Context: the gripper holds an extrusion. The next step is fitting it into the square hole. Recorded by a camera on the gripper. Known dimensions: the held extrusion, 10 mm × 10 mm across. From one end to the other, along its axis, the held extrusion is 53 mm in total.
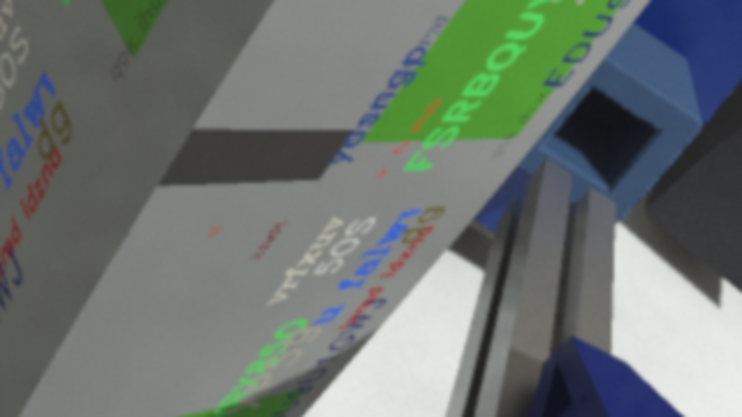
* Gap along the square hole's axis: 26.2 mm

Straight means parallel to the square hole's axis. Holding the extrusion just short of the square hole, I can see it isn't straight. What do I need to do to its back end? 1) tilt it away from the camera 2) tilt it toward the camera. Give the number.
1

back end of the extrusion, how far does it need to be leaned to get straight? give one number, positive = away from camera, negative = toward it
+6.0°
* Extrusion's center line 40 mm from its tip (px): [526, 408]

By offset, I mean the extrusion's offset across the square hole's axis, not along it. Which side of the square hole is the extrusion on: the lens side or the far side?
the lens side
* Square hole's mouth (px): [600, 139]
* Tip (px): [556, 211]
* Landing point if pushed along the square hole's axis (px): [561, 115]
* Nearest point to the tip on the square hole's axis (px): [603, 239]
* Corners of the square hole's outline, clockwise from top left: [592, 88], [658, 131], [608, 189], [543, 147]
